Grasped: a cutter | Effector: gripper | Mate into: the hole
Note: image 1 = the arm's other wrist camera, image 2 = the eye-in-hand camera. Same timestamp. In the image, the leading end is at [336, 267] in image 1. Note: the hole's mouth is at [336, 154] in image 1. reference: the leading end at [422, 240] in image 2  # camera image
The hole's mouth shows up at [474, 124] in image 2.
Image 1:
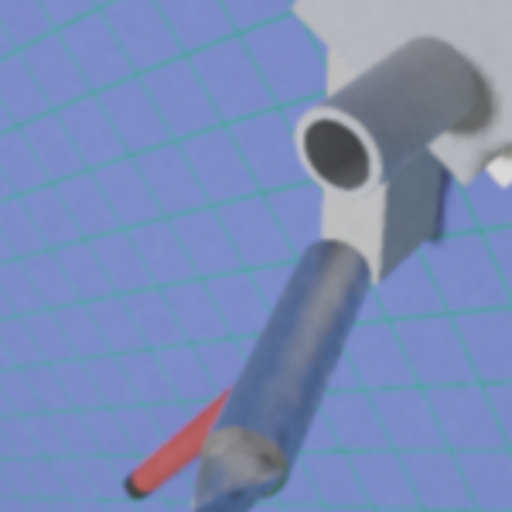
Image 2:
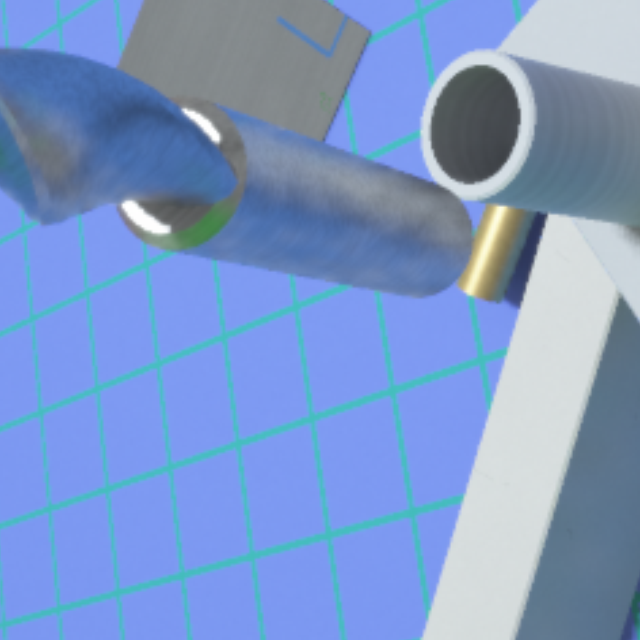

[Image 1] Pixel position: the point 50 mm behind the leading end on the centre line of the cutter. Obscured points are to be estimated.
[251, 448]
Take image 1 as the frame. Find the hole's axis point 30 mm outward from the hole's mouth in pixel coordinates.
[229, 239]
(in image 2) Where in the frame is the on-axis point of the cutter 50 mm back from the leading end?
[198, 178]
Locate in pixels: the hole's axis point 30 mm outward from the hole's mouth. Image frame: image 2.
[281, 86]
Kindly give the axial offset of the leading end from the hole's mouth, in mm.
13 mm
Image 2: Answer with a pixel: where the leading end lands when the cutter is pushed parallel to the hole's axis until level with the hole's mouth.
[500, 250]
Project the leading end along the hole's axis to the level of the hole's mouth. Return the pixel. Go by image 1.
[377, 232]
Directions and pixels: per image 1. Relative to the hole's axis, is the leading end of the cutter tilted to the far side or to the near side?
far side
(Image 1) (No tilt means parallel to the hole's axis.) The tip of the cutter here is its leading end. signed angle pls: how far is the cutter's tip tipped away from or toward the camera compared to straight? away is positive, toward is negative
+18°
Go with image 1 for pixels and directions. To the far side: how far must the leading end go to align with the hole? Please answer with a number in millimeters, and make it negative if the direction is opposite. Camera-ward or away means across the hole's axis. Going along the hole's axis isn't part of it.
-5
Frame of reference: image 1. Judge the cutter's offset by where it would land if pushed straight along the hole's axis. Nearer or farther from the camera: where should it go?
nearer
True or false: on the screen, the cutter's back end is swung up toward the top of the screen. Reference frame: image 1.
False
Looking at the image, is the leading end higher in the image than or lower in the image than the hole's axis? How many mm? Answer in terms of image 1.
lower, 15 mm
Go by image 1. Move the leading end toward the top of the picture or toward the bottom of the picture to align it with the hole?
up
